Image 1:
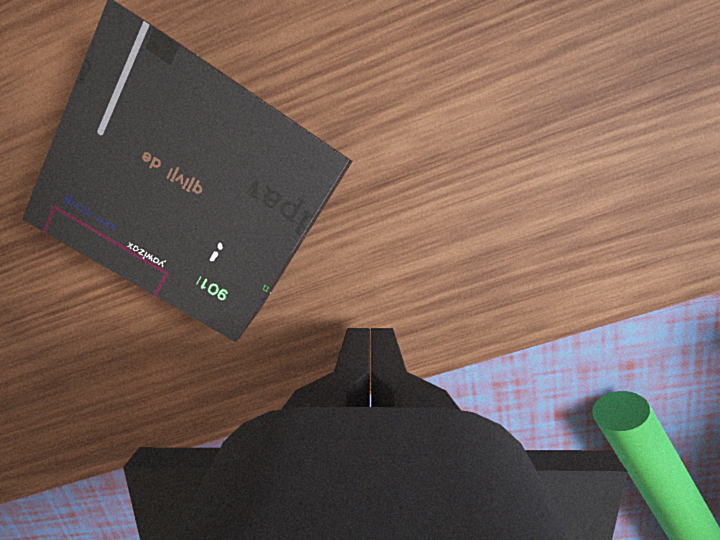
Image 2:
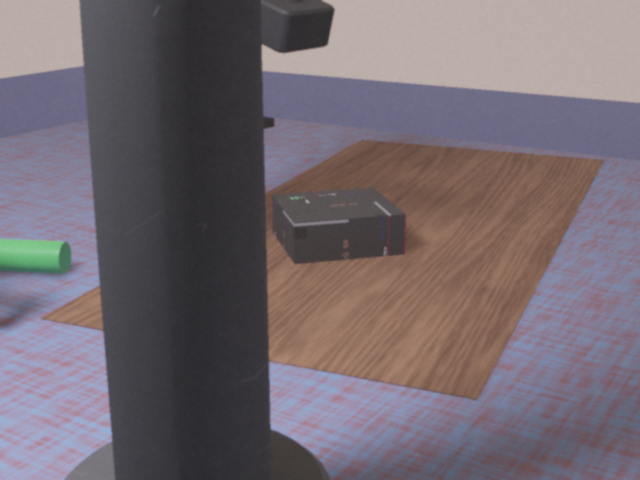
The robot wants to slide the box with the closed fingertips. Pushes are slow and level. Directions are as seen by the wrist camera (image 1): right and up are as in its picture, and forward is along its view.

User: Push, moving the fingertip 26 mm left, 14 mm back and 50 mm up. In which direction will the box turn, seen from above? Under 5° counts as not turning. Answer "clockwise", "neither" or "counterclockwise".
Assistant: counterclockwise
